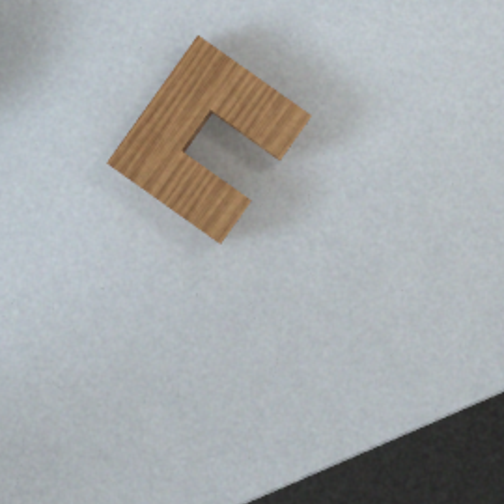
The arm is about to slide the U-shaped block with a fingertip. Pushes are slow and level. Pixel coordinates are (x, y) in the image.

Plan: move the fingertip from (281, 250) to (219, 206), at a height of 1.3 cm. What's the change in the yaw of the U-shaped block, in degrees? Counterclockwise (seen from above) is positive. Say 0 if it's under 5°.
-13
